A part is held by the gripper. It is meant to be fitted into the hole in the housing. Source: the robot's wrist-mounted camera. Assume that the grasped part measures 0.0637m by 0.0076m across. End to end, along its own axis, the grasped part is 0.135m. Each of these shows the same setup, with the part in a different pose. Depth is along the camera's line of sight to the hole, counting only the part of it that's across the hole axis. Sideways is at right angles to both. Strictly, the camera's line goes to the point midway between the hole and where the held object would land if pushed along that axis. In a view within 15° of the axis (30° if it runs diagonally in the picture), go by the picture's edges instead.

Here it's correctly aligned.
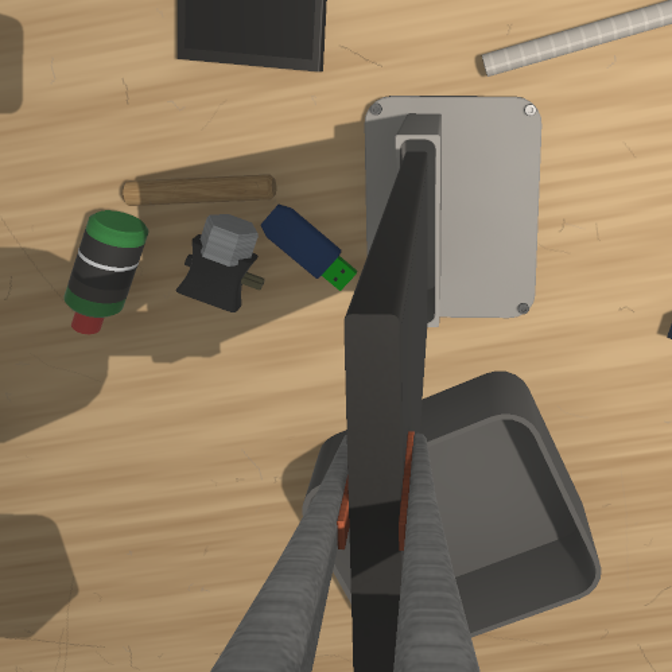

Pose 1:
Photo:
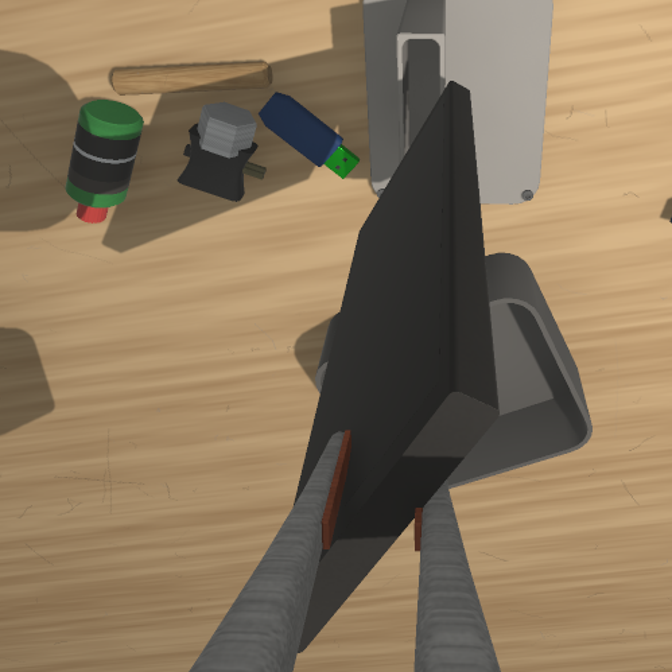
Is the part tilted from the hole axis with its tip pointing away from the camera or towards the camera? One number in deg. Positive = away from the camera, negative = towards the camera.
0
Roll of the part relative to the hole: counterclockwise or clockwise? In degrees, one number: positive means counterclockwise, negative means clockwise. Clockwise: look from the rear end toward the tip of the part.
-30
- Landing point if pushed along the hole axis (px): (413, 149)

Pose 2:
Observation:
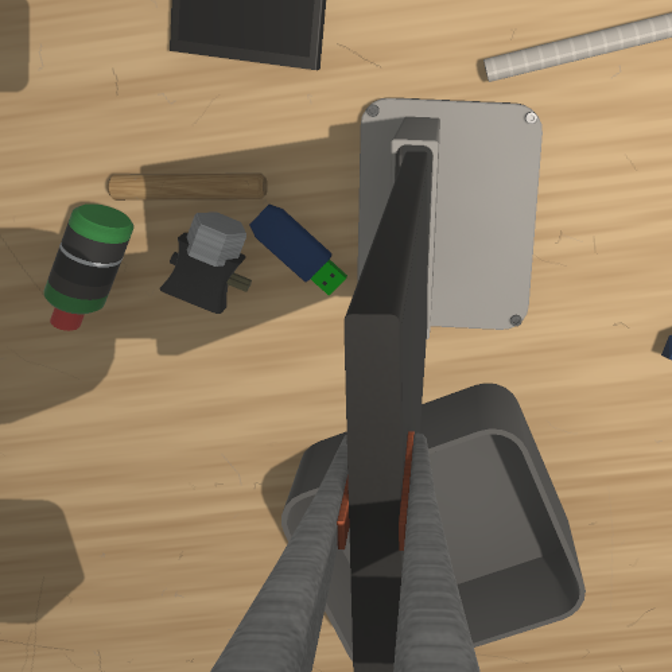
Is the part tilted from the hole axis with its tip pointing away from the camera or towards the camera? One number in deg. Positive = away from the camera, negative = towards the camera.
0
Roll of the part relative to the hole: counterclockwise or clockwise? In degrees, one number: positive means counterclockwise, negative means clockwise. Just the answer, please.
2
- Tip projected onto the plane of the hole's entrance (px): (416, 241)

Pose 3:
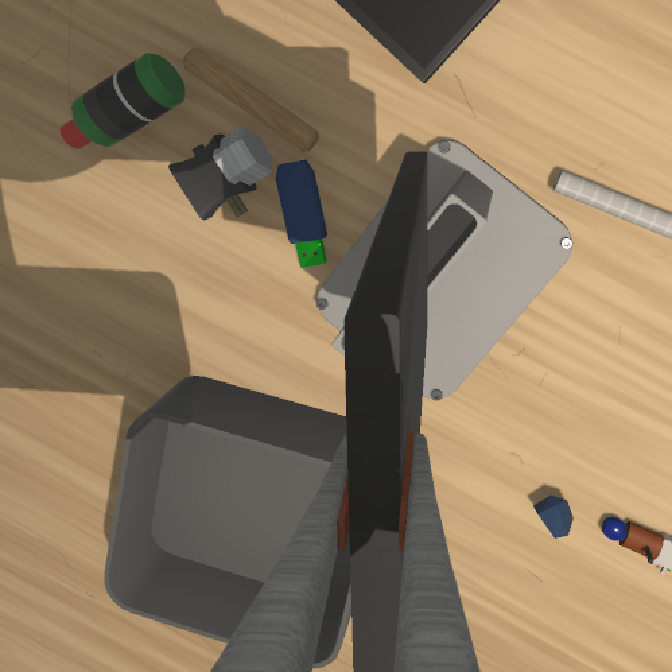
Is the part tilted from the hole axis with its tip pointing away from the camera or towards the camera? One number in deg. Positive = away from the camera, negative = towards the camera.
-1
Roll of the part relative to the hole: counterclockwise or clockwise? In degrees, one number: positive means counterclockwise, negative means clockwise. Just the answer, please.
37
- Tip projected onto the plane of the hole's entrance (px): (418, 240)

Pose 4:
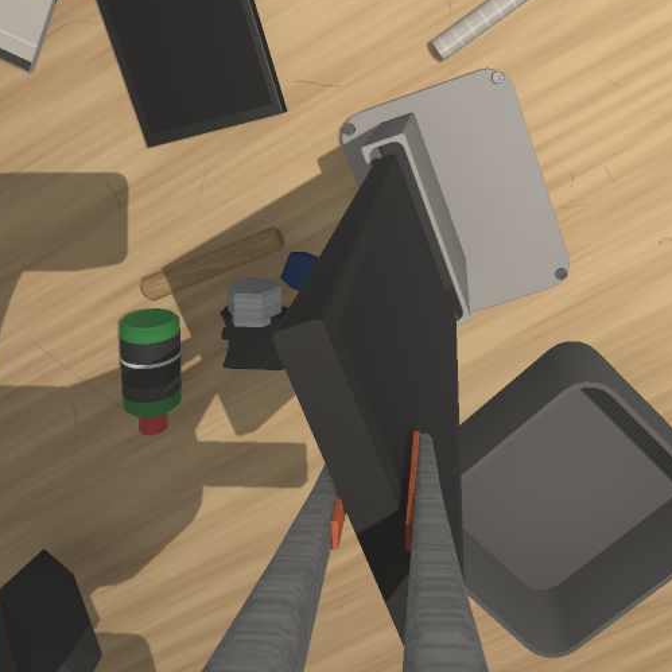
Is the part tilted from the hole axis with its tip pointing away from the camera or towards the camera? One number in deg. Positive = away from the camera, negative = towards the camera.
0
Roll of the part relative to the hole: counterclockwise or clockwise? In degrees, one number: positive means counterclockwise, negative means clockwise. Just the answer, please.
0
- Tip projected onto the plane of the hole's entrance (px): (417, 239)

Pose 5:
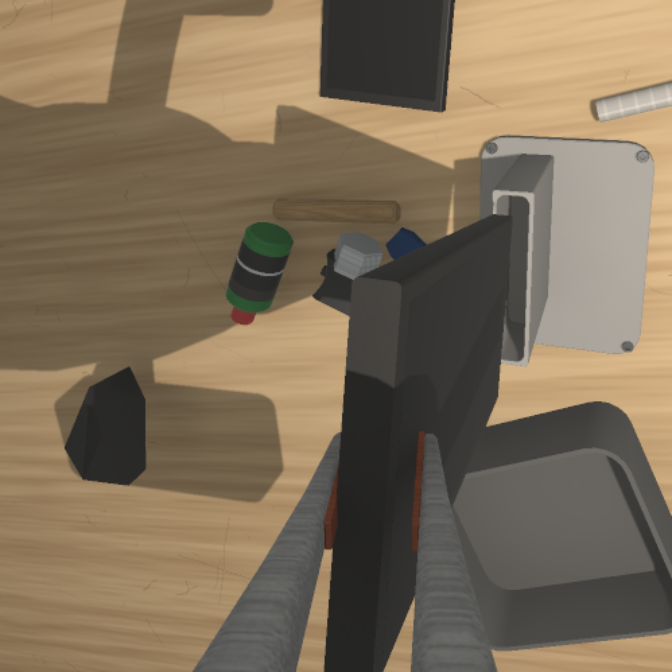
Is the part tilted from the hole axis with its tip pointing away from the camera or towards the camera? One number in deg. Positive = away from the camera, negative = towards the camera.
13
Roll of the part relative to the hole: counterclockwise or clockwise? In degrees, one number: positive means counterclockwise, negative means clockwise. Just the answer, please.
-1
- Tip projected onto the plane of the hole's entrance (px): (509, 273)

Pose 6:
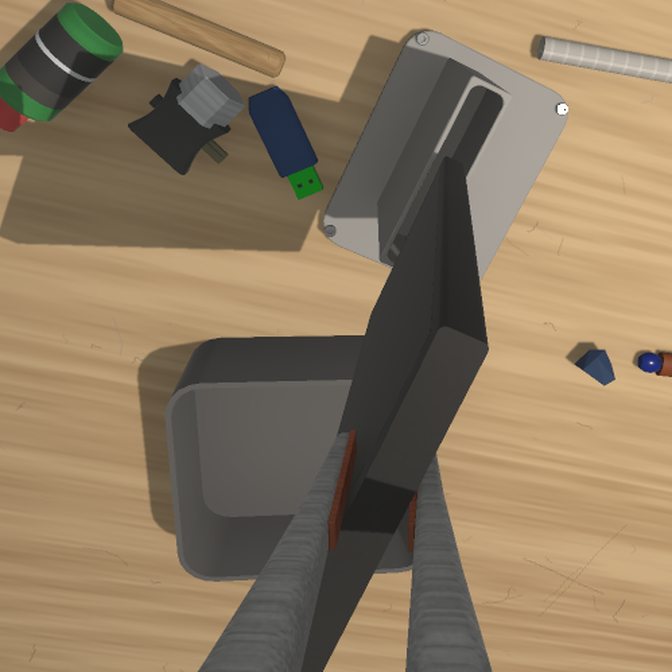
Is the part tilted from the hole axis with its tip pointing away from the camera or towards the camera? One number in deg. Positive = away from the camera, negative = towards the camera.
5
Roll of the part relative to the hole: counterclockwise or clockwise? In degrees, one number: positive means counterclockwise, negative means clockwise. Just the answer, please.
2
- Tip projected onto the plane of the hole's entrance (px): (415, 239)

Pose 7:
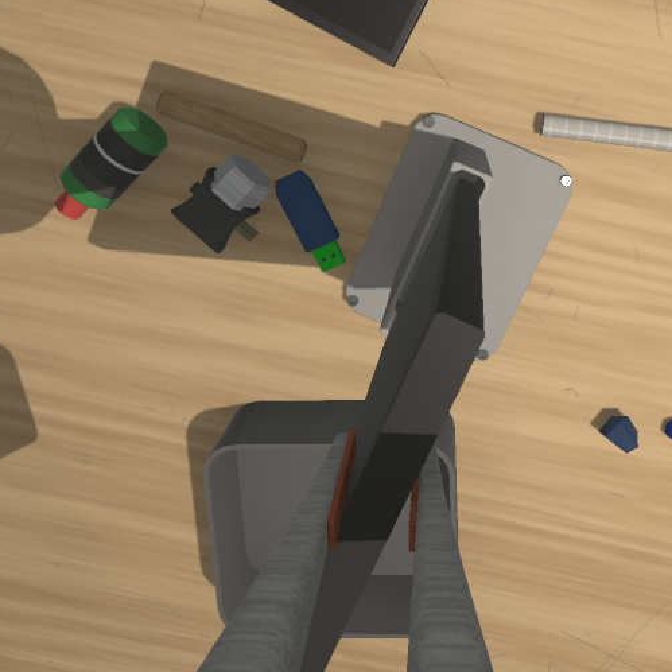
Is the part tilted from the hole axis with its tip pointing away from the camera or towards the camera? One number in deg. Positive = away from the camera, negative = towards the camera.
2
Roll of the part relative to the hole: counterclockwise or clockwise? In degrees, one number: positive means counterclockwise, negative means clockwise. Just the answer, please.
-1
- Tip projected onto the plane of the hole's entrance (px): (432, 251)
